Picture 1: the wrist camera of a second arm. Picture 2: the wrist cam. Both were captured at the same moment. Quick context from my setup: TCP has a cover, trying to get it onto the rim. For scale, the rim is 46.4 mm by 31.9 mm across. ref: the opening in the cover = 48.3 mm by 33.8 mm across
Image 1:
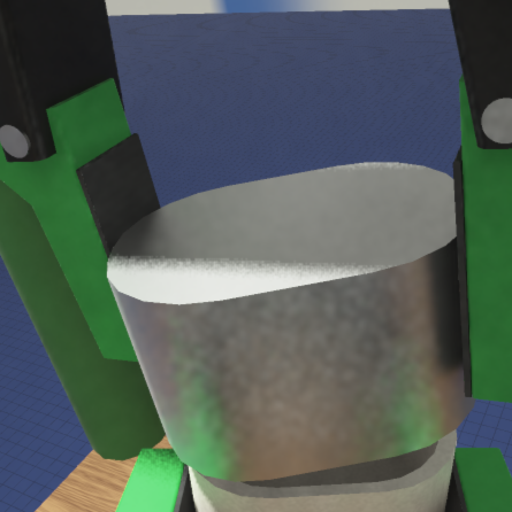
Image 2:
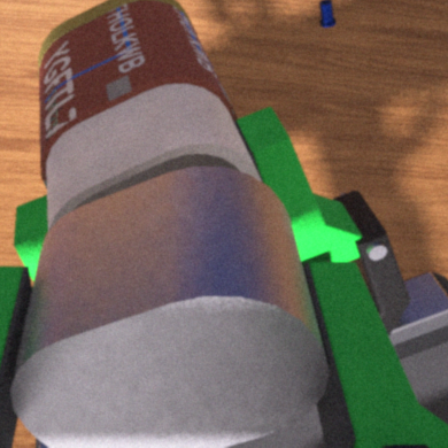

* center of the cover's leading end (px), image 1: [320, 387]
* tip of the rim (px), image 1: [320, 419]
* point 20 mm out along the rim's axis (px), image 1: [320, 328]
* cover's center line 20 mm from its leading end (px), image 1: [300, 285]
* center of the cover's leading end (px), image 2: [166, 252]
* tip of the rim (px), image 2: [158, 223]
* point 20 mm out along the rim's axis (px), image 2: [176, 296]
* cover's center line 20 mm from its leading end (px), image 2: [167, 336]
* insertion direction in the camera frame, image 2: [-0.16, -0.51, 0.84]
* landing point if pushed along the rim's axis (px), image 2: [159, 225]
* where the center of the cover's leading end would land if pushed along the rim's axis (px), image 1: [320, 422]
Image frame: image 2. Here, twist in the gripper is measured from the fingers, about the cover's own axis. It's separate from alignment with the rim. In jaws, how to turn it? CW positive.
+25°
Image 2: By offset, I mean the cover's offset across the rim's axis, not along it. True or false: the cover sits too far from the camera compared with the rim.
True
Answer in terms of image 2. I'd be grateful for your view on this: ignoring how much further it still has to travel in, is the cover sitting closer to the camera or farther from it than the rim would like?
farther
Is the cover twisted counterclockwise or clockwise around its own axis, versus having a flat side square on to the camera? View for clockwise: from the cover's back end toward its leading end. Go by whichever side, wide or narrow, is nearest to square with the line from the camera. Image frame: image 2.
counterclockwise
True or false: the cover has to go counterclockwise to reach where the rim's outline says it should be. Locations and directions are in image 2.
False.
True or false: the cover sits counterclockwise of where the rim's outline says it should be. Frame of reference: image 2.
True.
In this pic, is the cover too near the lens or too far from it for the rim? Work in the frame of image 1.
Too near
